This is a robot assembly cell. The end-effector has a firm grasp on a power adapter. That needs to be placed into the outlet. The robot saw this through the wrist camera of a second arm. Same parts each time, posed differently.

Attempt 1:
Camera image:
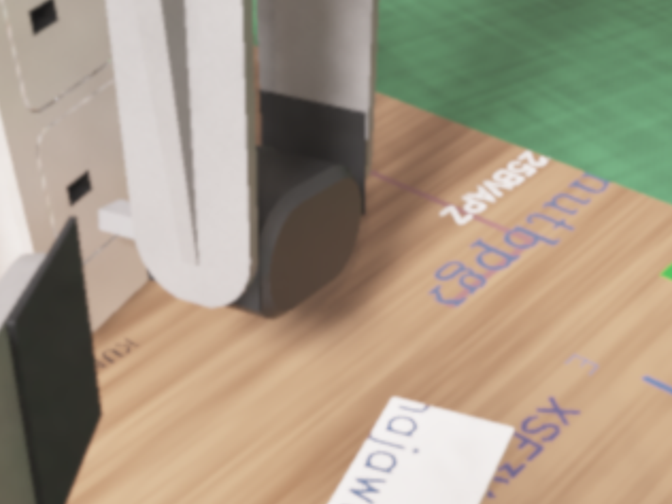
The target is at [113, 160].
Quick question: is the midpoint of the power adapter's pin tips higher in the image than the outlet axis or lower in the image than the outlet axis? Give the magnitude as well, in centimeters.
0.54 cm lower
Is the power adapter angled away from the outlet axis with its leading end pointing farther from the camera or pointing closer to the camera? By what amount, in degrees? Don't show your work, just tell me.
0°
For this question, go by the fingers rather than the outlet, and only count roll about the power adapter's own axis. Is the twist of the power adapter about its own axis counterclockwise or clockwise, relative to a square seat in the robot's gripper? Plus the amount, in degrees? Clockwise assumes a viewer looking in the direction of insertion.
8° clockwise
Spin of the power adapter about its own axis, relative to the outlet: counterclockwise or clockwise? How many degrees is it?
14° clockwise
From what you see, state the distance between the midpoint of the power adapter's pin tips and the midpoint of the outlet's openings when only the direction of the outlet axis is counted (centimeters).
1.00

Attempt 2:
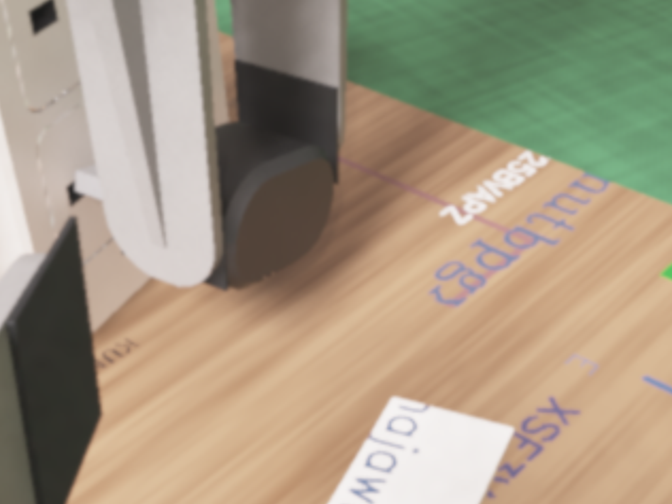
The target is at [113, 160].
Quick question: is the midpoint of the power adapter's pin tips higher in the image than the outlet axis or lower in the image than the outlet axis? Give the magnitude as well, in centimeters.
0.03 cm lower
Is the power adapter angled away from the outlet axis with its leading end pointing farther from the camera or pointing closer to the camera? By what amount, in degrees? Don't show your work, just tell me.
0°
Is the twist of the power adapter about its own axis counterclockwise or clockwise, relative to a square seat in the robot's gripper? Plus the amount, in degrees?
17° clockwise
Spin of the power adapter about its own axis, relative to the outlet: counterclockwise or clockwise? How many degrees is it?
17° clockwise
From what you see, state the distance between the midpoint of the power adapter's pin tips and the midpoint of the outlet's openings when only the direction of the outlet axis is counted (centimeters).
0.18

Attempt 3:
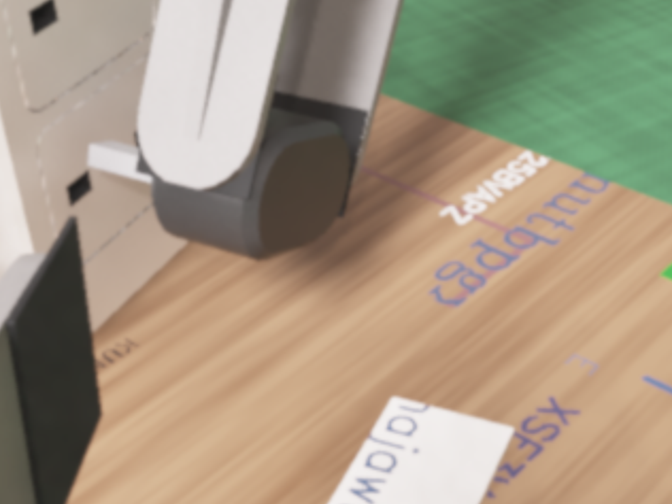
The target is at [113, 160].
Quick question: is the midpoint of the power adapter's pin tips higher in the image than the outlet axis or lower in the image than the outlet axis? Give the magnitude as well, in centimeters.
0.37 cm higher
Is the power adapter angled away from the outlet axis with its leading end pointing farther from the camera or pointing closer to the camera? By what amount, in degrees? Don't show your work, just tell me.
1° closer
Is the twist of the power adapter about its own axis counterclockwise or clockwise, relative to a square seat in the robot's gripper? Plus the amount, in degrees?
13° counterclockwise
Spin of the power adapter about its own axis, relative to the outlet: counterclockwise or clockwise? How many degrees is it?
23° clockwise
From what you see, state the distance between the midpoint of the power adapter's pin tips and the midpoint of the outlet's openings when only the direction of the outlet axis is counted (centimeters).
0.54

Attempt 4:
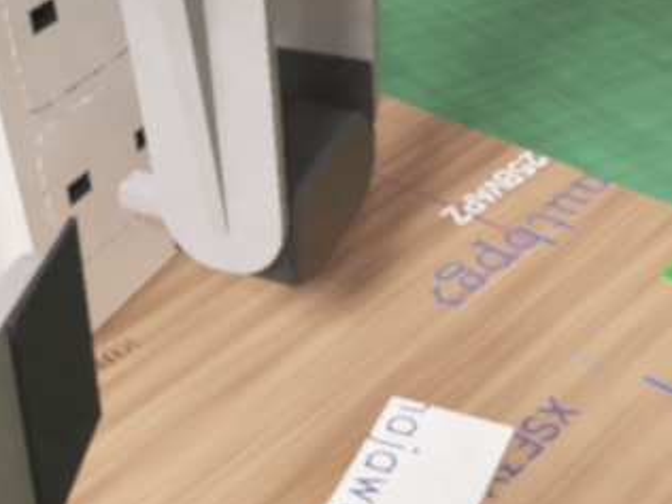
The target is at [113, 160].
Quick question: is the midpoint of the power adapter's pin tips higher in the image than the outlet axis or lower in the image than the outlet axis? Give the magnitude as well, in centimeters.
0.33 cm higher
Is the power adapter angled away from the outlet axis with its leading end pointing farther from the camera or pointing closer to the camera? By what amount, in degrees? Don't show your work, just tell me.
5° closer
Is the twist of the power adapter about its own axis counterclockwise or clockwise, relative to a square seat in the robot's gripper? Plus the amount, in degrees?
6° counterclockwise
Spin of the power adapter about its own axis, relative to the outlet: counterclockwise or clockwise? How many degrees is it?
6° counterclockwise
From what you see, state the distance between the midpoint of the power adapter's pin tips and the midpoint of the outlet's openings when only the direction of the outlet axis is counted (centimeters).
1.05

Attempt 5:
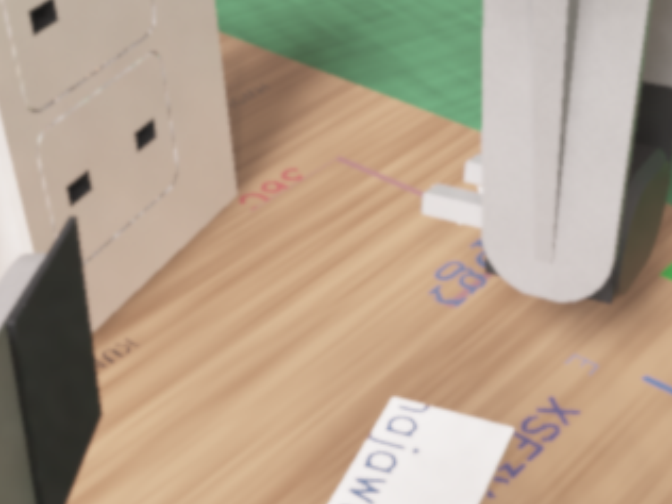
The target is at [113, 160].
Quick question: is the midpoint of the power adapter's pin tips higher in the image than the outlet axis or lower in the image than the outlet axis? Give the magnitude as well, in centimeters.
1.14 cm higher
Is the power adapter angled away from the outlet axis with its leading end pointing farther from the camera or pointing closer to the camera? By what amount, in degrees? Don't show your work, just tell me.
1° closer
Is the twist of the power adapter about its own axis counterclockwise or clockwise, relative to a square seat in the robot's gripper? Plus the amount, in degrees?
14° clockwise
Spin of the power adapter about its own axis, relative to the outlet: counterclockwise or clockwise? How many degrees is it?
14° clockwise
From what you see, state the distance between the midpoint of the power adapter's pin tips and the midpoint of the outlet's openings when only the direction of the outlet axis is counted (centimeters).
6.39

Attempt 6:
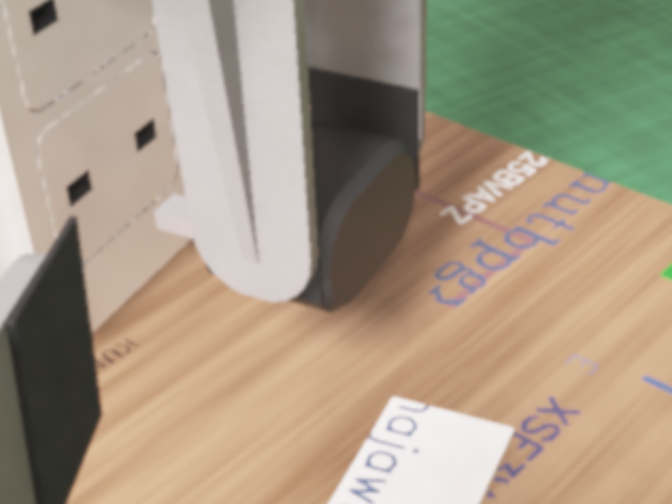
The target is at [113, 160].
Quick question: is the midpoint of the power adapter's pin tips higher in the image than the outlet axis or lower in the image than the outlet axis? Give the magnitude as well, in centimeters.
0.00 cm
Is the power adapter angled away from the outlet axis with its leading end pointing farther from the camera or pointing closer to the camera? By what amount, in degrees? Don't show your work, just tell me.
0°
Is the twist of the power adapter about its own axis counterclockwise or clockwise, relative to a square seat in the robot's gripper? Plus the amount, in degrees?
0°
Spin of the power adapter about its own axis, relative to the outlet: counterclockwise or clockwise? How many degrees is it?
0°
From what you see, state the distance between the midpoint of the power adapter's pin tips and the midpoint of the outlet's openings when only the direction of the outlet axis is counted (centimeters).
1.93

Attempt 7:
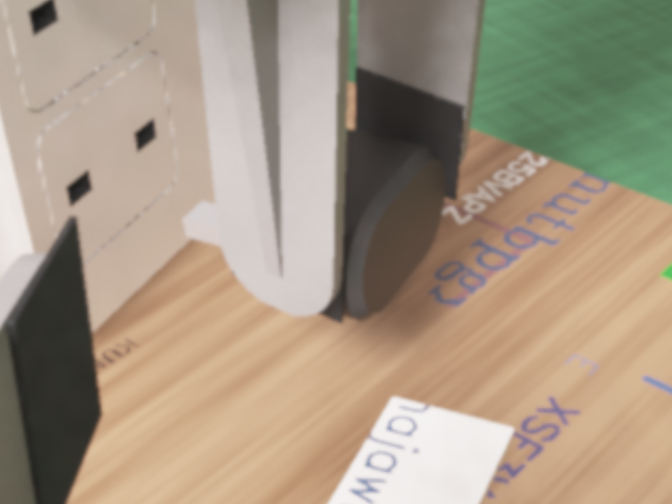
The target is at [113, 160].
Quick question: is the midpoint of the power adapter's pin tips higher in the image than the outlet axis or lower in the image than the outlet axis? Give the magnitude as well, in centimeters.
0.00 cm
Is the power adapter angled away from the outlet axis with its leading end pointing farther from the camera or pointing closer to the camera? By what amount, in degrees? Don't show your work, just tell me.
0°
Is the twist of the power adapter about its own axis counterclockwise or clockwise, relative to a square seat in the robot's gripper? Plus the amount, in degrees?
3° clockwise
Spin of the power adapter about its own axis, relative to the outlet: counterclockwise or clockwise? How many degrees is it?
0°
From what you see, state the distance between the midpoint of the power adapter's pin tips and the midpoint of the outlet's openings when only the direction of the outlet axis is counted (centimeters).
2.54

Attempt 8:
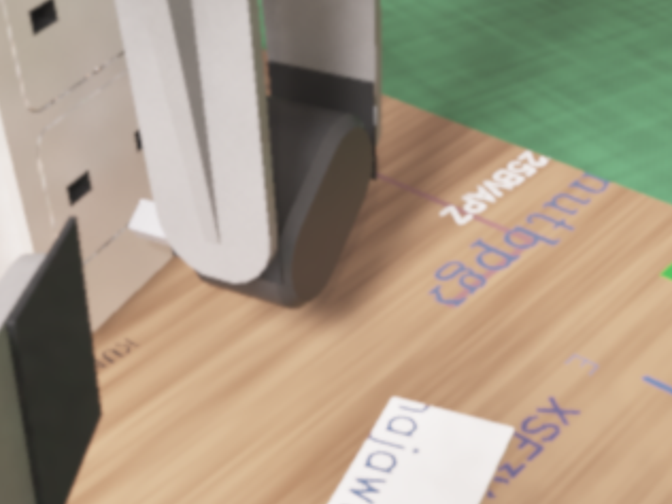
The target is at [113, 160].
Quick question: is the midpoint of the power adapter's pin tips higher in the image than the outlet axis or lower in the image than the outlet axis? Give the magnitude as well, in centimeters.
0.07 cm higher
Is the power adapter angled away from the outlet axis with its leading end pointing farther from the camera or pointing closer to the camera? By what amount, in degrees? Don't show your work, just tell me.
0°
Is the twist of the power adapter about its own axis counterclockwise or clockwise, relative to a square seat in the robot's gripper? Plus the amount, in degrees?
31° counterclockwise
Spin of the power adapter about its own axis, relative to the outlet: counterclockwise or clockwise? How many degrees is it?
31° counterclockwise
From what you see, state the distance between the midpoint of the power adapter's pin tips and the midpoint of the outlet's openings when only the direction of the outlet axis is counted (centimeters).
0.92
